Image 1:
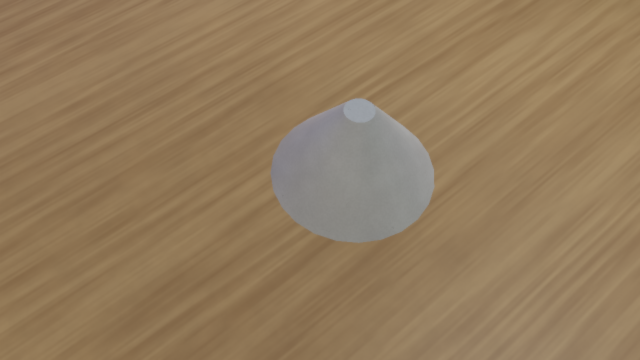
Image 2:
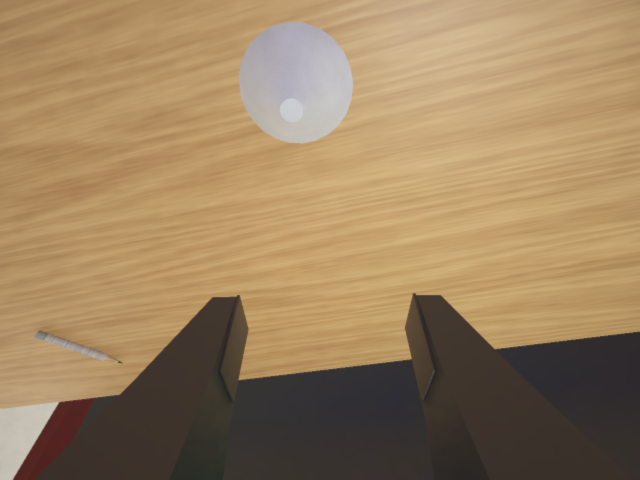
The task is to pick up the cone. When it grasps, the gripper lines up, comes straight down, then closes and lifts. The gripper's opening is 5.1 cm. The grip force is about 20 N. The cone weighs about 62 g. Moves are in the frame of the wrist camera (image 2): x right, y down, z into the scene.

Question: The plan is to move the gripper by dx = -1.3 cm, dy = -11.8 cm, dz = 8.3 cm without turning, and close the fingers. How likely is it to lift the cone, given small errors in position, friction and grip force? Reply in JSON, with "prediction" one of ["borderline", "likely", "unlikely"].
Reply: {"prediction": "unlikely"}
